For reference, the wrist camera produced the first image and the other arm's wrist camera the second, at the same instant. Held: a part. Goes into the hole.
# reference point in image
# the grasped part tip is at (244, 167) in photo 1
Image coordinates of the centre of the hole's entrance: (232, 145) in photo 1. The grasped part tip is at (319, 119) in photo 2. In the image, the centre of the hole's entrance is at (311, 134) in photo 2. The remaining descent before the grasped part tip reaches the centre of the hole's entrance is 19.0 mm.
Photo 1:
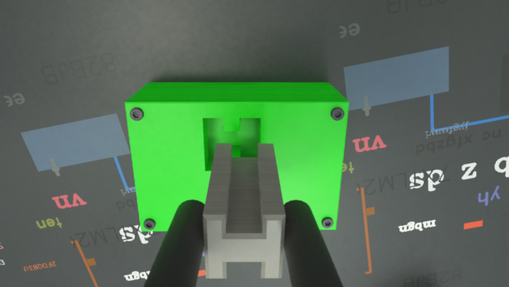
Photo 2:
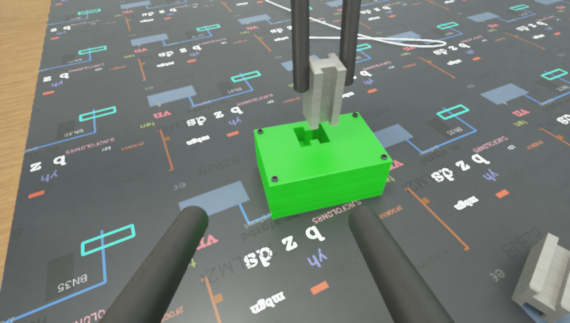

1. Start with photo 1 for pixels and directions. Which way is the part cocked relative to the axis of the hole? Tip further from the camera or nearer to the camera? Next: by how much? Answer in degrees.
nearer, 2 degrees

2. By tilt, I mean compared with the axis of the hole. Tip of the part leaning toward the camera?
Yes

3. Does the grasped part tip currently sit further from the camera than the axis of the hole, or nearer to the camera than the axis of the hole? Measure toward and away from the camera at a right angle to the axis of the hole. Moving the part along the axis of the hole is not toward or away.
further

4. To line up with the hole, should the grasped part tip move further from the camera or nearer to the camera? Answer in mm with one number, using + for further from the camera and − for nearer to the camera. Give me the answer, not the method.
-2.9

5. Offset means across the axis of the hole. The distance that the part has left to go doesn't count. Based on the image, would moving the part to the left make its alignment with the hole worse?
No
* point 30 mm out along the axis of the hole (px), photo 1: (229, 171)
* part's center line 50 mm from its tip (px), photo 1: (244, 238)
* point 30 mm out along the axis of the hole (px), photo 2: (312, 108)
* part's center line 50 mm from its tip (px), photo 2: (324, 69)
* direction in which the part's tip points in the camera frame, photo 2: [0.00, 0.68, 0.73]
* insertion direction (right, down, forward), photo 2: [0.01, 0.71, 0.70]
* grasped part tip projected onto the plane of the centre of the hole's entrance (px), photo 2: (318, 135)
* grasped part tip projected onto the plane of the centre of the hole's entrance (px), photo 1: (244, 151)

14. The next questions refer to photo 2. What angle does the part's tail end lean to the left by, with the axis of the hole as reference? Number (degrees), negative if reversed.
-1

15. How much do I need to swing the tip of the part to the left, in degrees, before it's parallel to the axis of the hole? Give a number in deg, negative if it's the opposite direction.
-1

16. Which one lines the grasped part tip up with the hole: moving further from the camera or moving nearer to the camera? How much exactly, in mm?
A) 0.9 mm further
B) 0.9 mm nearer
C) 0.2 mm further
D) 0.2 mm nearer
A

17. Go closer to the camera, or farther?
Farther.
